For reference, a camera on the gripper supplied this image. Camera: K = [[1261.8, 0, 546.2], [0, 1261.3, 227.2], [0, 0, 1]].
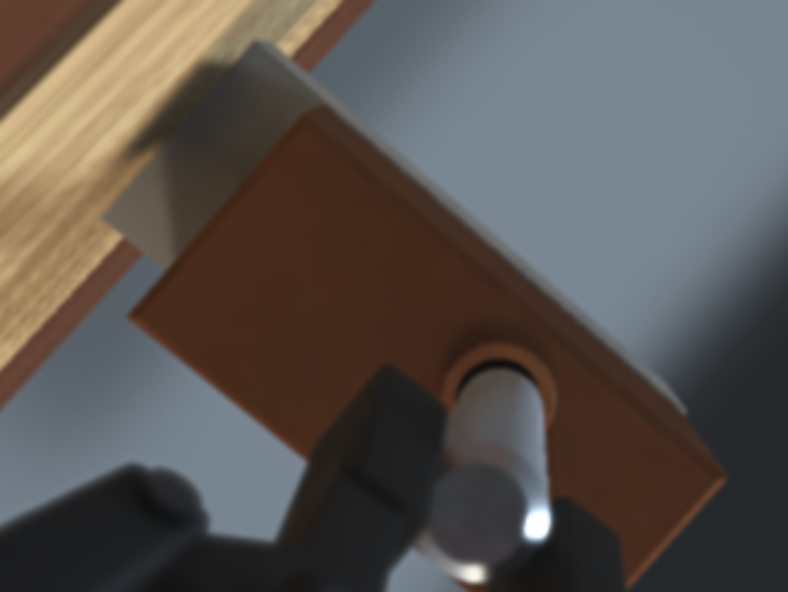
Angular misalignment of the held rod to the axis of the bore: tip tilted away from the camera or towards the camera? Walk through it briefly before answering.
If it were straight, the held rod would be seen about 16° from end-on
It's seen about 7° from end-on
Its tail end leans 16 - 7 = 9° towards the camera, so its tip points away from the camera
So: Away
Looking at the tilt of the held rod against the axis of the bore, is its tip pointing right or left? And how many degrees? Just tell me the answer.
Right, 3 degrees
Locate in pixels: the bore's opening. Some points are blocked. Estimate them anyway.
[498, 399]
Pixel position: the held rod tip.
[500, 410]
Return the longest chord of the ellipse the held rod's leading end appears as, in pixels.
62 px
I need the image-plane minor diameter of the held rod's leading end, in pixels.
61 px
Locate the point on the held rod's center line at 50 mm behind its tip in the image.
[490, 455]
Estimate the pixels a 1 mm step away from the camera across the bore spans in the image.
5.3
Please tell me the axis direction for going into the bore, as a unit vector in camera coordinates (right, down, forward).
[-0.09, -0.13, 0.99]
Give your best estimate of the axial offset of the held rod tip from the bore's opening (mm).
7.4 mm
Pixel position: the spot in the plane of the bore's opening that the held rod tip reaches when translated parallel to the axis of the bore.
[497, 399]
